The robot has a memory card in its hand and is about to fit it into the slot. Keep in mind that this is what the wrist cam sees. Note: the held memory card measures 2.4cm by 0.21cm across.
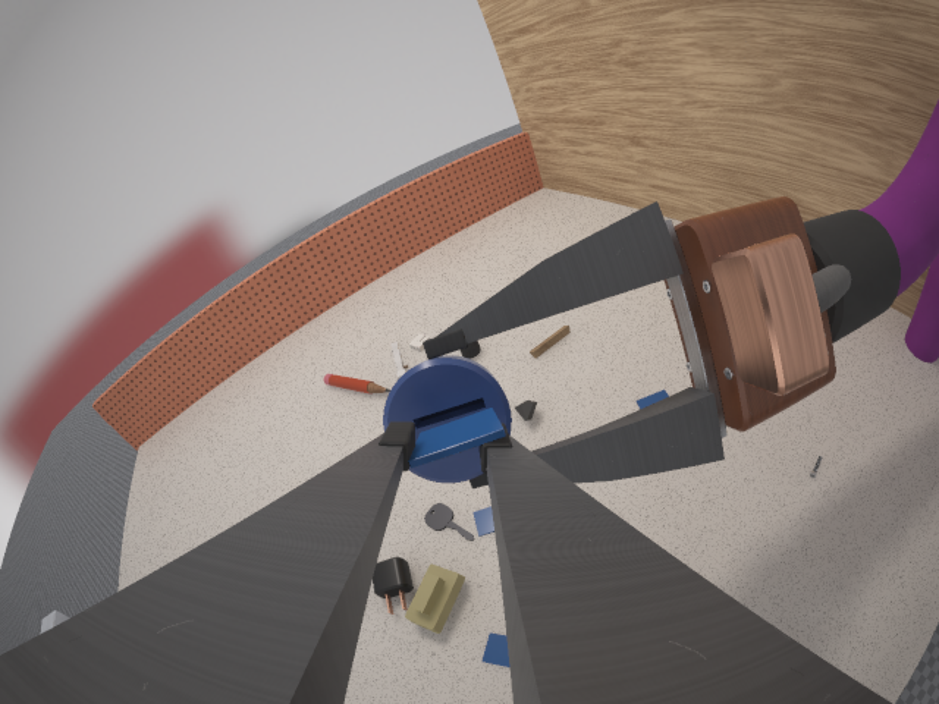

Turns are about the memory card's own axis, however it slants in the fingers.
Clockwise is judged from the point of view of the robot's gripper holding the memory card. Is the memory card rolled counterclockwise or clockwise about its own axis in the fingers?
Counterclockwise

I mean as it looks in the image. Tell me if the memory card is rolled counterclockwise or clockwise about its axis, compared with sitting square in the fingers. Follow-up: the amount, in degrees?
21 degrees counterclockwise

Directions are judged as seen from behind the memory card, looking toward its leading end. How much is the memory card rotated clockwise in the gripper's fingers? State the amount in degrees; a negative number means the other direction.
-21
